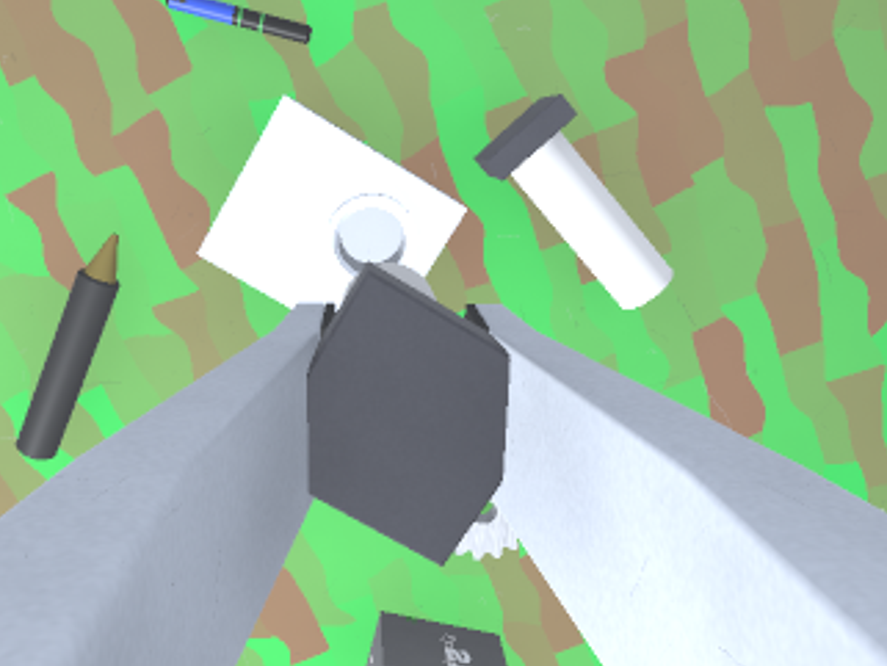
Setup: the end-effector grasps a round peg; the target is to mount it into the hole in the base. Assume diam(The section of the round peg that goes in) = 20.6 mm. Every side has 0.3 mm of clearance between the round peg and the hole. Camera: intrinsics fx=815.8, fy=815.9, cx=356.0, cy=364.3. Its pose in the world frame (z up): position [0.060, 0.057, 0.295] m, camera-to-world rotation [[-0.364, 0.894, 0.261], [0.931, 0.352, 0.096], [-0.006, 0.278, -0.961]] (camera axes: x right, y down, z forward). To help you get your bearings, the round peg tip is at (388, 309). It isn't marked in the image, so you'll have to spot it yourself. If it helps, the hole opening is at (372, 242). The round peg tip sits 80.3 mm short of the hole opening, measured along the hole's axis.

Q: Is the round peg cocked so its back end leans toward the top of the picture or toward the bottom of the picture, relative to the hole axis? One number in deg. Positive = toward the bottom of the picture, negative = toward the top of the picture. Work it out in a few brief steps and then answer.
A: Tip at (388, 309)
50 mm back along its center line: (399, 377)
If it were straight, that would be at (398, 377)
The difference has a component of 0.3 px toward the top of the picture
At about 6.08 px/mm, that's 0.3 / 6.08 = 0.0 mm
Its back end leans asin(0.0 / 50) = 0° that way
=> 0
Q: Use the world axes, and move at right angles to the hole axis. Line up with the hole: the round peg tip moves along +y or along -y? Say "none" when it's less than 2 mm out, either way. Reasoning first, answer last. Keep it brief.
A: Move right ≈ -2.5 mm, along [-0.36, 0.93, 0.00]
Move toward the bottom of the picture ≈ -3.9 mm, along [0.93, 0.36, 0.00]
y: -2.5 × 0.93 + -3.9 × 0.36 = -3.7 mm
=> -y
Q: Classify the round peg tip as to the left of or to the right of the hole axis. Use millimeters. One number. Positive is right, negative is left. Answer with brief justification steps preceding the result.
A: Tip at (388, 309), hole at (372, 242)
Gap along the axis ≈ 80.3 mm
Pushed straight in, it lands at (380, 254)
Its miss has a component of 8.2 px right
Scale that way ≈ 3.22 px/mm
Offset = 8.2 / 3.22 = 2.5 mm
=> 2.5
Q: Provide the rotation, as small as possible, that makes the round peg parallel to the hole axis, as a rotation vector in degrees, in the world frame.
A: [0, 0, 0]
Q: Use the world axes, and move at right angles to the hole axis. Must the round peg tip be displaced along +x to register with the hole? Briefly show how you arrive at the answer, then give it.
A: Move right ≈ -2.5 mm, along [-0.36, 0.93, 0.00]
Move toward the bottom of the picture ≈ -3.9 mm, along [0.93, 0.36, 0.00]
x: -2.5 × -0.36 + -3.9 × 0.93 = -2.7 mm
=> No
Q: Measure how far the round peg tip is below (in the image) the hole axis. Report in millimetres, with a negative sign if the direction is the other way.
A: 3.9
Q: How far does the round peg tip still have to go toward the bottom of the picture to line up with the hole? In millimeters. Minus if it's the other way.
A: -3.9
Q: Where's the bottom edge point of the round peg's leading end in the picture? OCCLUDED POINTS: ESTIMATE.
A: (387, 355)
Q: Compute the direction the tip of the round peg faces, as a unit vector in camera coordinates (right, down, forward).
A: [0.00, -0.28, 0.96]
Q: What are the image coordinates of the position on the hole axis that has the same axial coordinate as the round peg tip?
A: (376, 291)
